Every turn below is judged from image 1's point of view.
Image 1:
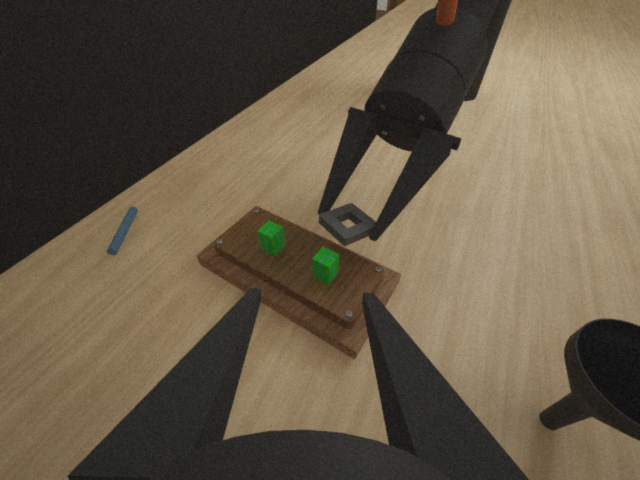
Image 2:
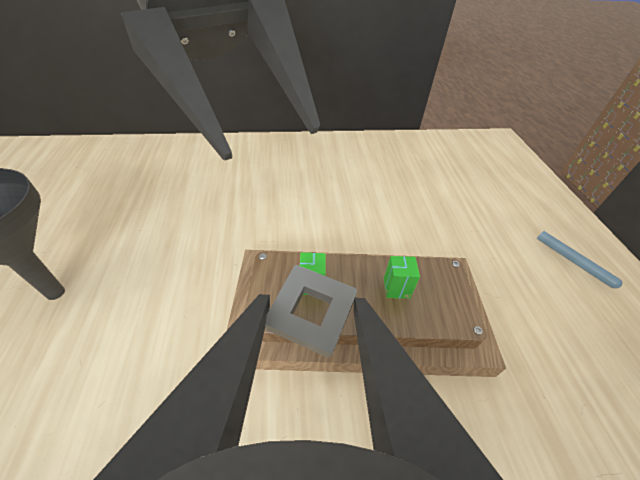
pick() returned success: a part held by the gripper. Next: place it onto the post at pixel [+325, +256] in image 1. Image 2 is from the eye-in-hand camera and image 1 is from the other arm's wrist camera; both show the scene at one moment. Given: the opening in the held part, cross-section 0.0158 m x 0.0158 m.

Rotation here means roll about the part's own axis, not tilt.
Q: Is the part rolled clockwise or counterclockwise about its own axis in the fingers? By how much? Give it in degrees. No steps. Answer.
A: Clockwise, 22°
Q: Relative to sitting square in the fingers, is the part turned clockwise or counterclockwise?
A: Clockwise
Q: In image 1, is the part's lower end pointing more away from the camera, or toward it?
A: Away
